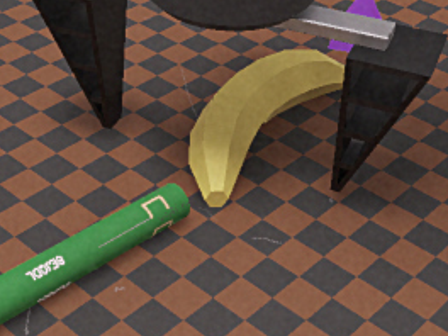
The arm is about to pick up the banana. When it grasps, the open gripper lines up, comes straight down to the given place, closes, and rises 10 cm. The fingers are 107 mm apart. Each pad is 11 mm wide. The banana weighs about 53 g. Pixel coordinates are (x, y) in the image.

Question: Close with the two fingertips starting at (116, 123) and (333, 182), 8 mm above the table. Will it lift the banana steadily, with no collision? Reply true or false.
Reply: true
